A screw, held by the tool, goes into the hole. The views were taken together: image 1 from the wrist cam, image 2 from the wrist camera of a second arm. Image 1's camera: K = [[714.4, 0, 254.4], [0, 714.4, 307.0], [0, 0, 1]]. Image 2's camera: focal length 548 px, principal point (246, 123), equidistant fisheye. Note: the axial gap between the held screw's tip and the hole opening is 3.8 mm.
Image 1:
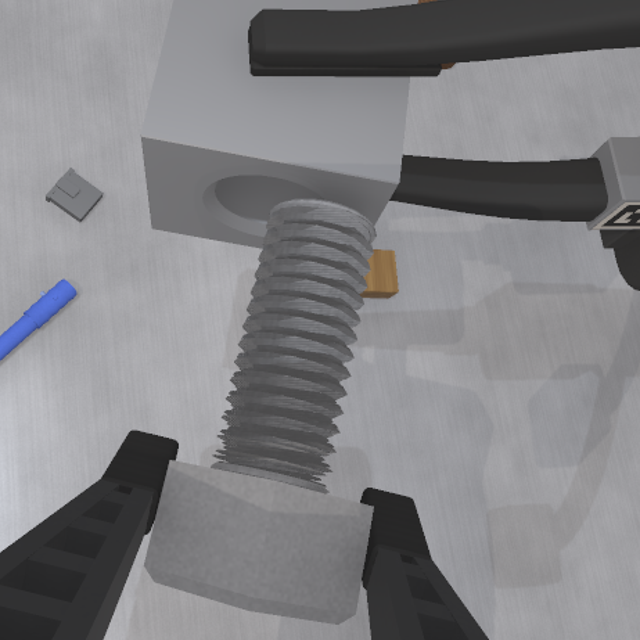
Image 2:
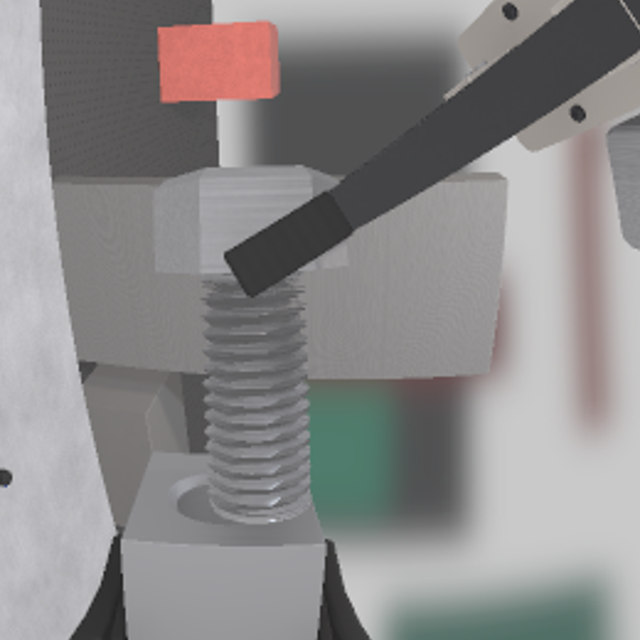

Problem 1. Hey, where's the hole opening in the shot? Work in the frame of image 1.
(267, 209)
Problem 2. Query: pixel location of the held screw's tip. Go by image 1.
(322, 222)
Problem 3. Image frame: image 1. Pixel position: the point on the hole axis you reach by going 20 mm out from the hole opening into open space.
(250, 308)
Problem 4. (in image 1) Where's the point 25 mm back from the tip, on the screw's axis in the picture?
(294, 355)
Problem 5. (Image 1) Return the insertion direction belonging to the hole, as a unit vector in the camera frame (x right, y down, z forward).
[0.16, -0.93, 0.33]
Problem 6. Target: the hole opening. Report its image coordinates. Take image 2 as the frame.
(226, 496)
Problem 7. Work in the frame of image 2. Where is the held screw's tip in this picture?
(260, 503)
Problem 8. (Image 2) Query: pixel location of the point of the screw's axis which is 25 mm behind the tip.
(256, 385)
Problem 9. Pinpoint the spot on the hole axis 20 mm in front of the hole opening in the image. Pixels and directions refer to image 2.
(228, 412)
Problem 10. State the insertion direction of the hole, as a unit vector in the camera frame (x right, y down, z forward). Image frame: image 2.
[-0.02, 0.98, -0.19]
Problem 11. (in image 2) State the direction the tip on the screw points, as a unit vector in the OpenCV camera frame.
[0.03, 0.97, -0.24]
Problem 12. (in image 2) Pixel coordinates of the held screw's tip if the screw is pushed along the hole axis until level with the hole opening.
(259, 519)
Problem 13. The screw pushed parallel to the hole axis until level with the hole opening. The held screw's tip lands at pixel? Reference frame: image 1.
(325, 203)
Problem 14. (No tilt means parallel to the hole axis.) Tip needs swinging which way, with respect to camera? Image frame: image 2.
Away from the camera.
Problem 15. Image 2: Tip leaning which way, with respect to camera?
Toward the camera.
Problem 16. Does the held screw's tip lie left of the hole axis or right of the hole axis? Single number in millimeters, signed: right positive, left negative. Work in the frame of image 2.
6.8
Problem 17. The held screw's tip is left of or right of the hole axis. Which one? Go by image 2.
Right
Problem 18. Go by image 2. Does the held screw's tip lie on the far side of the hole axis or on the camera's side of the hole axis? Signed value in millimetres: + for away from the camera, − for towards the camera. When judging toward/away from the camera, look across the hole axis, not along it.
-9.8
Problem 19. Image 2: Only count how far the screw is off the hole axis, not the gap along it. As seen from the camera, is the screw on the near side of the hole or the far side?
near
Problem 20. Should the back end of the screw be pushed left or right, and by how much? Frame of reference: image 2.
Right, 3°
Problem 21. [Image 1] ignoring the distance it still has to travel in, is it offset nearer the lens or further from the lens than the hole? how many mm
nearer the lens, 5.7 mm
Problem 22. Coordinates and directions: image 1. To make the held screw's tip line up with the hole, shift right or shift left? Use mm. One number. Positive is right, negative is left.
-10.4
